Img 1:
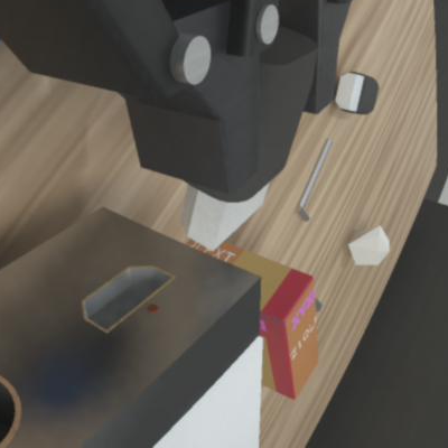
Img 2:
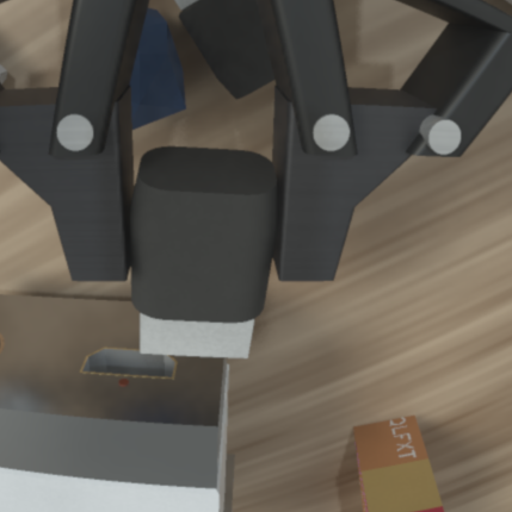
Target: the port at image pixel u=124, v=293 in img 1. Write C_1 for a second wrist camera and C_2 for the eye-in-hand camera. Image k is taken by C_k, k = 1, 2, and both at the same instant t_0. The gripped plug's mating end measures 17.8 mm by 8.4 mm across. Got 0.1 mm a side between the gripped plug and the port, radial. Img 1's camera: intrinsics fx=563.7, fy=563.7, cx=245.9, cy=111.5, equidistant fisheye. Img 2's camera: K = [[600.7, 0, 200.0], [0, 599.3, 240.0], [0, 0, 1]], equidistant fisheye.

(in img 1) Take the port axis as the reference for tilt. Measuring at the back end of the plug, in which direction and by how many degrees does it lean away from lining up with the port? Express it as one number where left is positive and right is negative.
-13°
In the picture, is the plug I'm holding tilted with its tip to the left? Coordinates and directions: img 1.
Yes
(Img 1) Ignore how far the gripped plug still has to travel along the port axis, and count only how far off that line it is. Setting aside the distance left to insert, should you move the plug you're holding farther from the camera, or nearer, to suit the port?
Nearer
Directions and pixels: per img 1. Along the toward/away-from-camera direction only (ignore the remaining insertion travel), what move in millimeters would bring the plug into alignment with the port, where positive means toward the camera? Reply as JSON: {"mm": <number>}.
{"mm": 2}
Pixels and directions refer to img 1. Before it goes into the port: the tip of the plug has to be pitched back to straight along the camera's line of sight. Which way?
Toward the lens
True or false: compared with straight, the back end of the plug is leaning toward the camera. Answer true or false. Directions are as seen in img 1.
true
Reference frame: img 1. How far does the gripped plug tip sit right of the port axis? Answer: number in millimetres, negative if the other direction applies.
18
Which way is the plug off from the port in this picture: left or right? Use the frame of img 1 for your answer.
right
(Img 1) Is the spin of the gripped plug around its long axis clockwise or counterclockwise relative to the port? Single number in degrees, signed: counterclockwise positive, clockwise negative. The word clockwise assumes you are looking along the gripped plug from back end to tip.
5
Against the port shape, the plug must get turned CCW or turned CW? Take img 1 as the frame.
CW
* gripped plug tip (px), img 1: (218, 216)
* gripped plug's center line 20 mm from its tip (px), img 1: (245, 118)
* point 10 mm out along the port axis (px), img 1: (117, 251)
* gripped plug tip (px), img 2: (194, 338)
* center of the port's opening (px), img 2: (130, 362)
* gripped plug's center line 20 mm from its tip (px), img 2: (201, 246)
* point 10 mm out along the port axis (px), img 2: (127, 320)
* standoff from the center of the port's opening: 14 mm
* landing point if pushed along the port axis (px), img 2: (194, 403)
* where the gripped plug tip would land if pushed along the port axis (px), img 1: (220, 277)
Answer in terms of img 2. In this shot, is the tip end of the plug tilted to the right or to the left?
It's tilted to the left.
